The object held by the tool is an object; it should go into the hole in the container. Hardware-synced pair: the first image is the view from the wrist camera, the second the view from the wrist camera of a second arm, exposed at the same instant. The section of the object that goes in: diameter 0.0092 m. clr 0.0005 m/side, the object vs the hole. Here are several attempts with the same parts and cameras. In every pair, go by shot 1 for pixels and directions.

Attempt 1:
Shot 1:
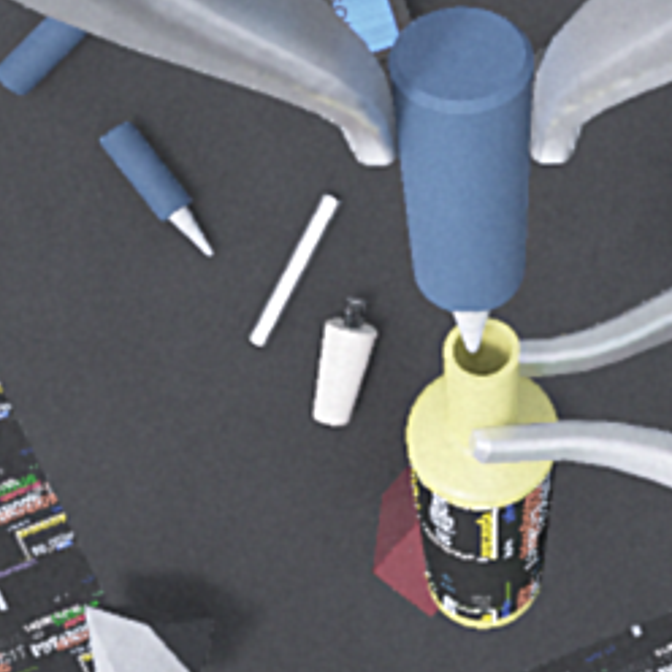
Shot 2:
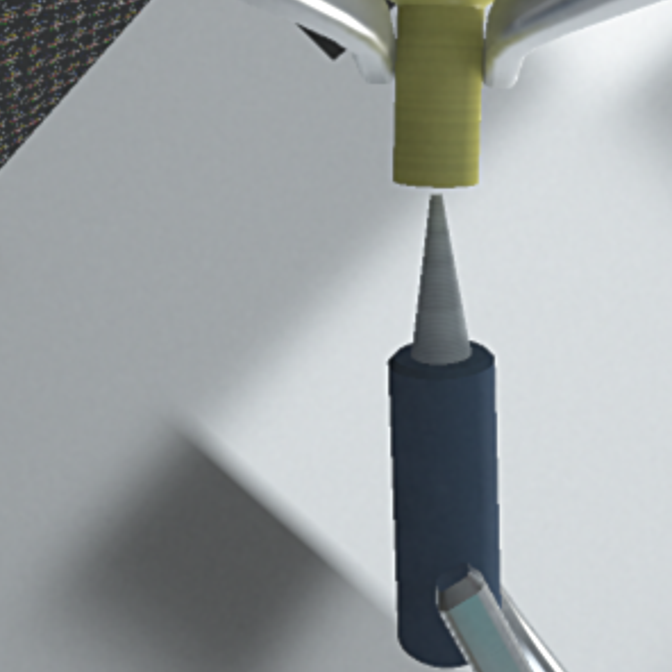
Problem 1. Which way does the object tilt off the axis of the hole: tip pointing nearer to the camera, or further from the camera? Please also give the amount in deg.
4° further
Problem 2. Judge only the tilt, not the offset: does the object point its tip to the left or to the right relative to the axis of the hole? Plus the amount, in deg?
0°
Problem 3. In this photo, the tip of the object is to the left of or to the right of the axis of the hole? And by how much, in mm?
1.6 mm left
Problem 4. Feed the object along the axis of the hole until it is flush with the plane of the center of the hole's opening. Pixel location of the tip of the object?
(473, 352)

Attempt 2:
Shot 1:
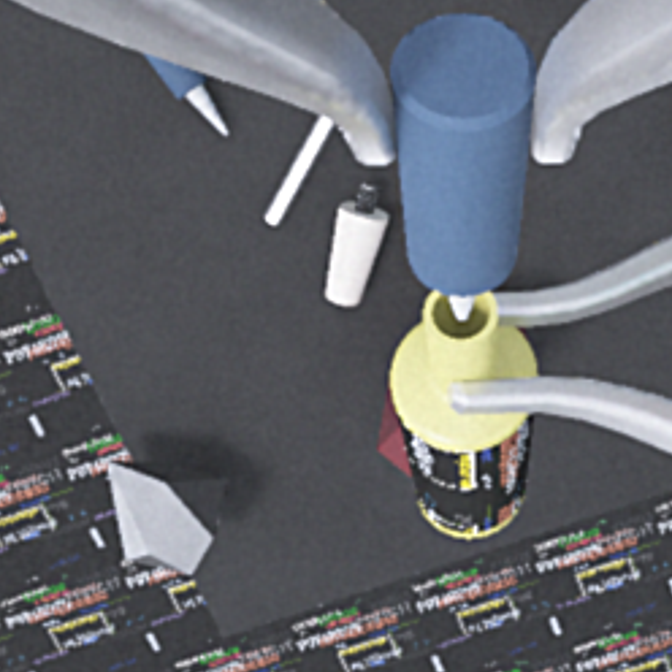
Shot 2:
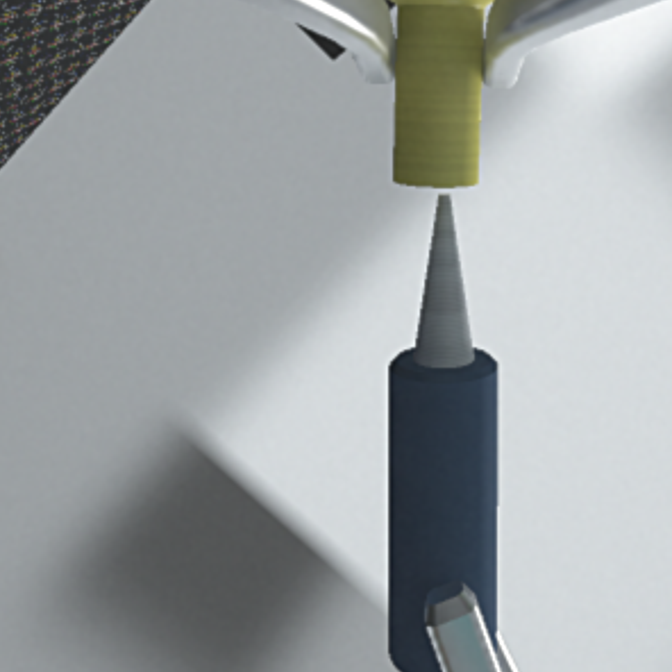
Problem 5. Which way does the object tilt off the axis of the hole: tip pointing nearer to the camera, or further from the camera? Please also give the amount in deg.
1° further
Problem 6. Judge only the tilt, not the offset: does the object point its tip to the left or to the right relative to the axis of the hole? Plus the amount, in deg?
1° left
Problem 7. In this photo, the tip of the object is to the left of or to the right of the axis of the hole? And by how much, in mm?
0.2 mm right
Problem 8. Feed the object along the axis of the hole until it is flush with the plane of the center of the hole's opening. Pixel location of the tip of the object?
(462, 319)
